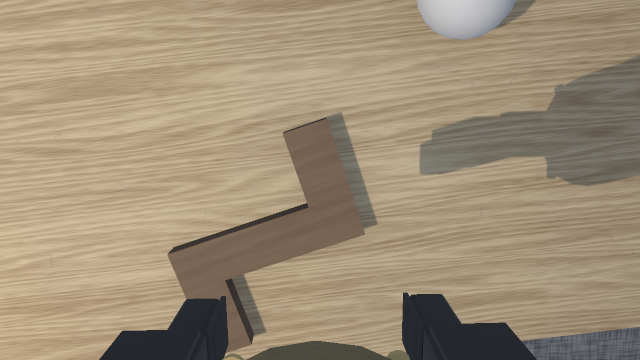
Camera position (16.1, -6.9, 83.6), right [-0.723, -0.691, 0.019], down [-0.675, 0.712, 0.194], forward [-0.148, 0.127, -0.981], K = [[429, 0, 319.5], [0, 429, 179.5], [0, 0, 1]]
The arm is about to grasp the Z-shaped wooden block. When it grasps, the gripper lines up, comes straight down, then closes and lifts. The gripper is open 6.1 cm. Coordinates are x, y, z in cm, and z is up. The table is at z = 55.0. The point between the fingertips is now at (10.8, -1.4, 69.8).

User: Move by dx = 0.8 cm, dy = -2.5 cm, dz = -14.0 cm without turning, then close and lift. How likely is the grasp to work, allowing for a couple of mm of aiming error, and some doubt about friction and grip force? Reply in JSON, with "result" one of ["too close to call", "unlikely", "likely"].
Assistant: {"result": "likely"}

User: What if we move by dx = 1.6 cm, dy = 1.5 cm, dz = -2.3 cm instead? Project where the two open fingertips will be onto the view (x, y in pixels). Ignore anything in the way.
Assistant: (182, 289) and (335, 286)

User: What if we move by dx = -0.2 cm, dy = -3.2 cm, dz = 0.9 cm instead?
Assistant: (293, 270) and (483, 266)

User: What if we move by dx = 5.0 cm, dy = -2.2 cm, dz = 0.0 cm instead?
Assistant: (157, 177) and (345, 174)

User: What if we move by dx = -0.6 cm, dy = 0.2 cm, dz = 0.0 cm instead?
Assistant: (237, 334) and (410, 330)

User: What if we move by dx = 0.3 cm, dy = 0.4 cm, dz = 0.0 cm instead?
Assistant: (213, 321) and (388, 318)

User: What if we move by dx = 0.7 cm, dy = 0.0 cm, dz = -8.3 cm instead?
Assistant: (247, 233) and (360, 231)

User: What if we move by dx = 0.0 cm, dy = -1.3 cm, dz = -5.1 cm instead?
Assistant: (266, 245) and (399, 242)
